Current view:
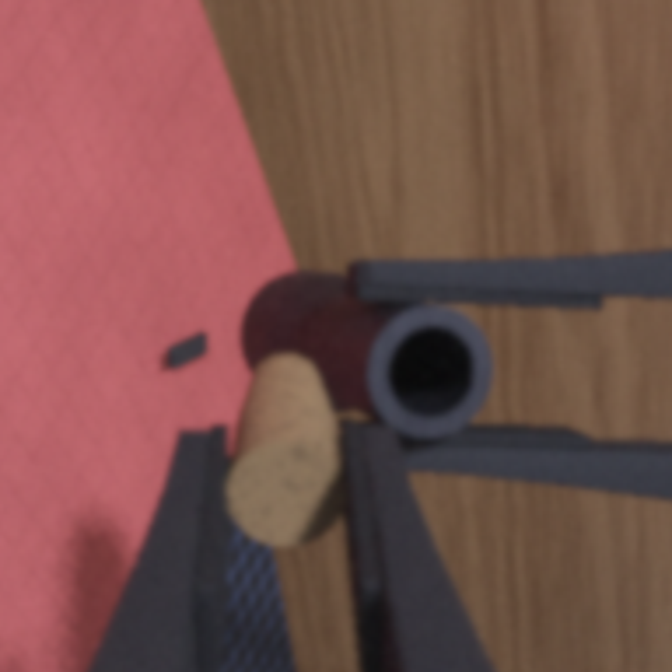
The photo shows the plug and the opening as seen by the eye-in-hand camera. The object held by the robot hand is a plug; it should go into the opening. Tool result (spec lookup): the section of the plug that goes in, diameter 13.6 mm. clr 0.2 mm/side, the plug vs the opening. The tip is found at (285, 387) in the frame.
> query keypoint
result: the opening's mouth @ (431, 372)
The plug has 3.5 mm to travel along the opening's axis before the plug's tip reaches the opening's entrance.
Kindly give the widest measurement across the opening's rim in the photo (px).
93 px
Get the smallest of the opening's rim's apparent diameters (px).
86 px
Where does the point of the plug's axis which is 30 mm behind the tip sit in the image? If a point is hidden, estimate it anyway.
(286, 481)
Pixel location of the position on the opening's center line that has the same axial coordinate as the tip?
(439, 374)
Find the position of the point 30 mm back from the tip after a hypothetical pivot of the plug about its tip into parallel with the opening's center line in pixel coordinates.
(345, 414)
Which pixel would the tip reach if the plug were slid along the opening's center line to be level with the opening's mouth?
(279, 384)
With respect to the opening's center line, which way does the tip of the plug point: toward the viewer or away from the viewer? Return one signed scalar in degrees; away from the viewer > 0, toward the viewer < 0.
7
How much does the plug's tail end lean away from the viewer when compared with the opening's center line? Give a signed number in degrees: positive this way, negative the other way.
-7
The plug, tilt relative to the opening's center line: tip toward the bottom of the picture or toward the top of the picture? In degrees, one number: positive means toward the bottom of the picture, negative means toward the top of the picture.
-20
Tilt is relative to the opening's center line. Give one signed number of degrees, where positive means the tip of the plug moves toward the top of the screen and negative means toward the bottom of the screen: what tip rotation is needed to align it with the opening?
-20
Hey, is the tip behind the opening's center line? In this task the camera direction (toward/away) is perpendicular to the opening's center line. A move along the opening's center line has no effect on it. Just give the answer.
no
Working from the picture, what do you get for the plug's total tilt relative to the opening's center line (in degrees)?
21 degrees
